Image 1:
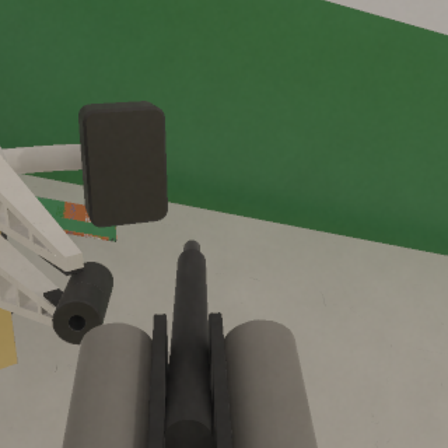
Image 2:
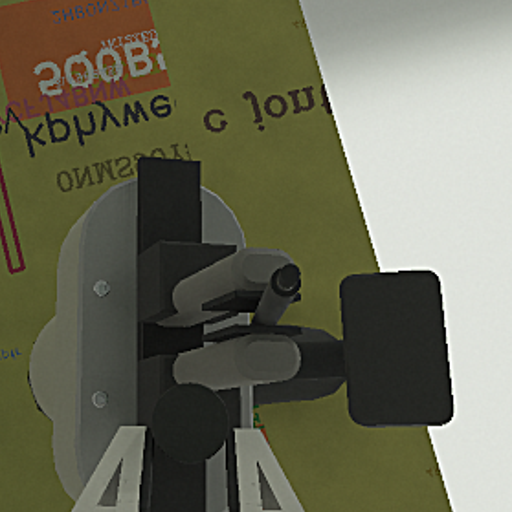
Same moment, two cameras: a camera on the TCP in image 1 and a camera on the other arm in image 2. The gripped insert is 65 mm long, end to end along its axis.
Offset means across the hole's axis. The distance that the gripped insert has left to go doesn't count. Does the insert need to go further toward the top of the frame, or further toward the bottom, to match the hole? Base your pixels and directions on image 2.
Further toward the bottom
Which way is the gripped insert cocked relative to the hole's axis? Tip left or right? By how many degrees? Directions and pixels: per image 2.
0 degrees
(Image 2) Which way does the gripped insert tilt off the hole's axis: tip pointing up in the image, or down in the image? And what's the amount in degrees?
up, 1 degree
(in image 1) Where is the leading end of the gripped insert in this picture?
(192, 247)
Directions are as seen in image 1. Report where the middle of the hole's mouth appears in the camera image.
(77, 323)
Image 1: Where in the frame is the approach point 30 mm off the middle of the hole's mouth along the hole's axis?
(49, 399)
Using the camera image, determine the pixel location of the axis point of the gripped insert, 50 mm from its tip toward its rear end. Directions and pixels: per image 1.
(189, 371)
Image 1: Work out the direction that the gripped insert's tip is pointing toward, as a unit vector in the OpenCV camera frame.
[0.00, -0.27, 0.96]
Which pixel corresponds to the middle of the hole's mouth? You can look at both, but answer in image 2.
(190, 424)
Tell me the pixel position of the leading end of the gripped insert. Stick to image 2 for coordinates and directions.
(290, 273)
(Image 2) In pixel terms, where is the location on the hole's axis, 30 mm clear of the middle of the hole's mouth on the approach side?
(190, 426)
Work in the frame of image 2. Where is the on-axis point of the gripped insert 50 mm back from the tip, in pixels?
(267, 314)
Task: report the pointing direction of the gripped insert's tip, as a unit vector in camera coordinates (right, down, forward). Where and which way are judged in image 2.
[-0.03, -0.29, -0.96]
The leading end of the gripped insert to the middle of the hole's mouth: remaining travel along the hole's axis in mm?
1.8 mm
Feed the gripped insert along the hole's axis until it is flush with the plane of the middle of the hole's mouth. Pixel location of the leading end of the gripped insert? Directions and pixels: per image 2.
(291, 271)
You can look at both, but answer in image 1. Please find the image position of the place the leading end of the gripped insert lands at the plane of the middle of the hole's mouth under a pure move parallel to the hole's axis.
(191, 244)
